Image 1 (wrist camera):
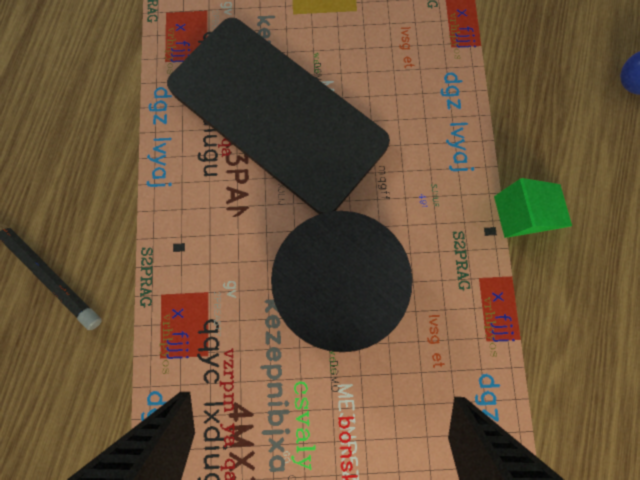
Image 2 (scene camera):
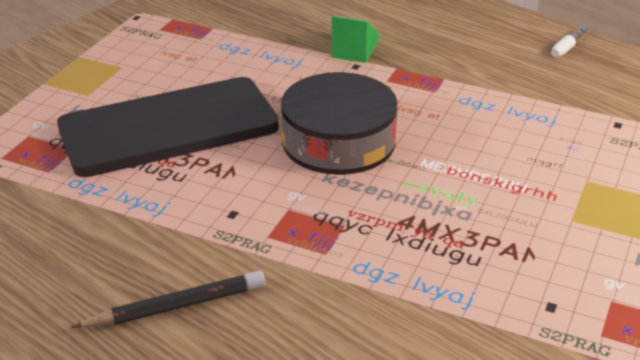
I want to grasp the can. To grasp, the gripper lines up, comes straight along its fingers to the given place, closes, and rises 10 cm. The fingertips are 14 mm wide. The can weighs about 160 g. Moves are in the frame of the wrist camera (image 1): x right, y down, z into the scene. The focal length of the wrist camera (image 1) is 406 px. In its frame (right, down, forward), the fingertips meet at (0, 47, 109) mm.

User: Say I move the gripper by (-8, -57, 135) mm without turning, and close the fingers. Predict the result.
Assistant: The fingers miss it, and close on air.
